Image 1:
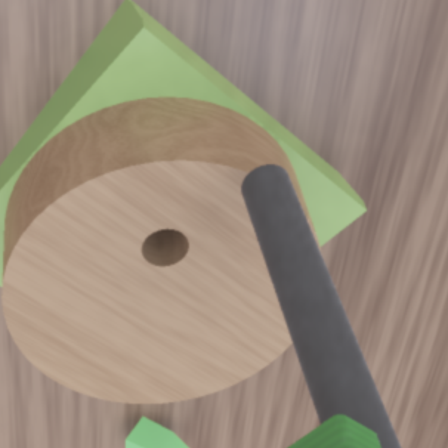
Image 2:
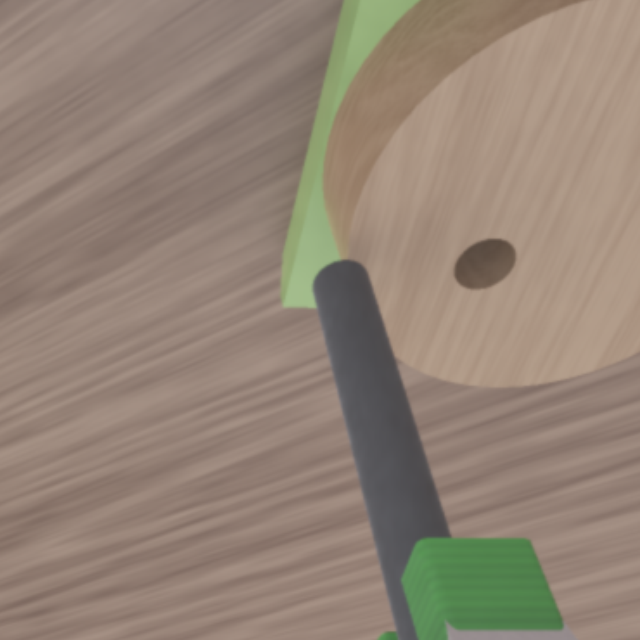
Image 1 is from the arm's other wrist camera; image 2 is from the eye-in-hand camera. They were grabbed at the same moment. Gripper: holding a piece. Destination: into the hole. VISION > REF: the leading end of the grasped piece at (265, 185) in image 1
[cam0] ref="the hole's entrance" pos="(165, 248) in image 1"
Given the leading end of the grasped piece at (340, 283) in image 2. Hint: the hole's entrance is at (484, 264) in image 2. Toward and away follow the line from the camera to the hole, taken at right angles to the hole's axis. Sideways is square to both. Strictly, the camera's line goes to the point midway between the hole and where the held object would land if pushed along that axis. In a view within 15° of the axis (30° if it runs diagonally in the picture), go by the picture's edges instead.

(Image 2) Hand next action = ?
Tilt the piece's back end 2° further from the camera, pivoting on its tip. Move the piece 25.9 mm to the right and 17.3 mm further from the camera. Then guide it straight in.
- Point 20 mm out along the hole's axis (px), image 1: (173, 300)
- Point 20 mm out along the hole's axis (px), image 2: (514, 325)
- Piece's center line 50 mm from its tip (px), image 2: (389, 457)
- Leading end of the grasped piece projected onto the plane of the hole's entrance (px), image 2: (332, 259)
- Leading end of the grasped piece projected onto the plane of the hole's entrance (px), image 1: (258, 164)

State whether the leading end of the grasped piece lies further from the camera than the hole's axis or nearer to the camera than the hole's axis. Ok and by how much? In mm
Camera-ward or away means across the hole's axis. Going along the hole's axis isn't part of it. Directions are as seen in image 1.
Nearer, 17.3 mm

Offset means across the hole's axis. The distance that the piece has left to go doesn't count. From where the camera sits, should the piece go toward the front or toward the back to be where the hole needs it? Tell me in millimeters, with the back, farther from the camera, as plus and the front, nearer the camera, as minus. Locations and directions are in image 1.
+17.3 mm

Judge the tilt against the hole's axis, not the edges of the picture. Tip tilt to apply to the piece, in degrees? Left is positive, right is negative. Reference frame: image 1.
-2°
